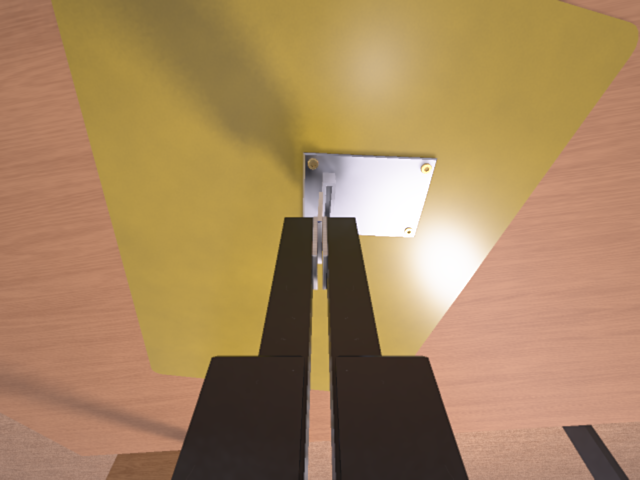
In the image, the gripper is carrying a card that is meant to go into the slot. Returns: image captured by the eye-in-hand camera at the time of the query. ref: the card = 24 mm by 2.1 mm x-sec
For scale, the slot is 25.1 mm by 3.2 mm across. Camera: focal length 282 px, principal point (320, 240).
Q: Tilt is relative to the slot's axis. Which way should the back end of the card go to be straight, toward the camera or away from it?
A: Away from the camera, by 3°.
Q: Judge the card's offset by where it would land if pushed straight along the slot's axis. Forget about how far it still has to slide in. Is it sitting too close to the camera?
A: No
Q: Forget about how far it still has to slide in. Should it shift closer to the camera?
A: Yes
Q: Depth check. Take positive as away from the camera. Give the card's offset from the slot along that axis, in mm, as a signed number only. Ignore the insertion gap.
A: +1.5
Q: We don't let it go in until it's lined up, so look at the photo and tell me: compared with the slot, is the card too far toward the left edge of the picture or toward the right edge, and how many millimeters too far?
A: Toward the left edge, 3.9 mm
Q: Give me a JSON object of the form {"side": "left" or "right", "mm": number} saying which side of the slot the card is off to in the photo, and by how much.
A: {"side": "left", "mm": 3.9}
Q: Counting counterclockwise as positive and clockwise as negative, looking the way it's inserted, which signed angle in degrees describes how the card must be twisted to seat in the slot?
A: -2°
